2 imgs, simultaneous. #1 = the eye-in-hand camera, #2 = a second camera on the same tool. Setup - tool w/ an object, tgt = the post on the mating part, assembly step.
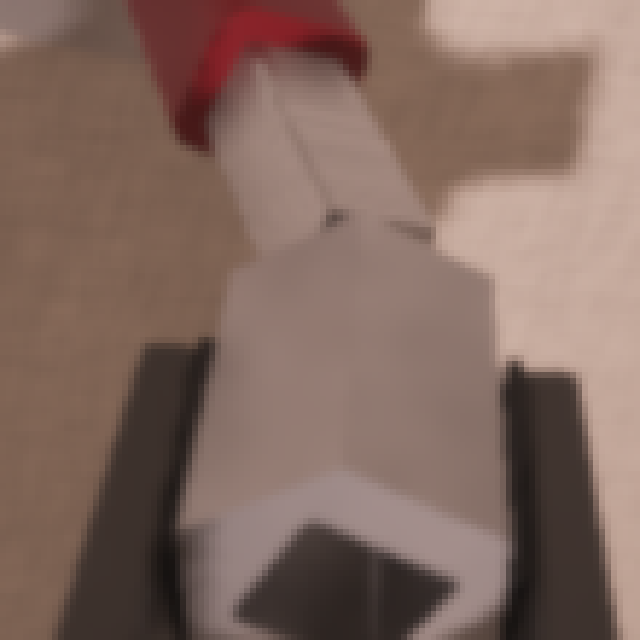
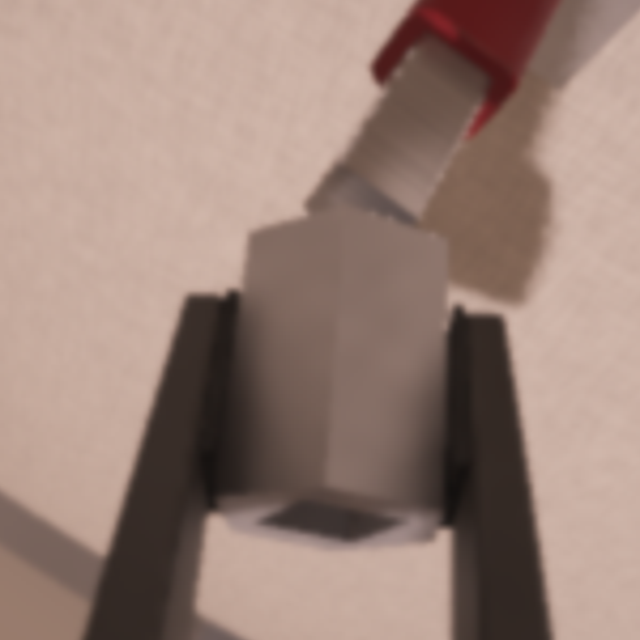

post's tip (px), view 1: (358, 269)
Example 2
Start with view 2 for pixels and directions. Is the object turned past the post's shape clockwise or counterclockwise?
clockwise
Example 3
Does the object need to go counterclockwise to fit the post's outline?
Yes
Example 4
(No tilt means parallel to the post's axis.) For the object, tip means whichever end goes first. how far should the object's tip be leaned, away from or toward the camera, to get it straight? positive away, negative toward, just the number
+2°
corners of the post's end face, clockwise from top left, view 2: (338, 160), (419, 219), (376, 261), (300, 207)
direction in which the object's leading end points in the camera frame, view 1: [0.05, -0.47, 0.88]
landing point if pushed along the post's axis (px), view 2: (375, 218)
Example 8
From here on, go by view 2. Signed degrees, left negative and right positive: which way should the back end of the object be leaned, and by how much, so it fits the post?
-23°
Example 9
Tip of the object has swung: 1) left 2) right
1
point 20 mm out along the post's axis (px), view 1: (431, 417)
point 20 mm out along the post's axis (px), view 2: (288, 325)
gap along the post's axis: 8.2 mm
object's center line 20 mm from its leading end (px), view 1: (351, 478)
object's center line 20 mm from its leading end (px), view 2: (338, 410)
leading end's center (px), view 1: (362, 333)
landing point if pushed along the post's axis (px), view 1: (334, 275)
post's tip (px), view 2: (358, 213)
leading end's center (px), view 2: (348, 262)
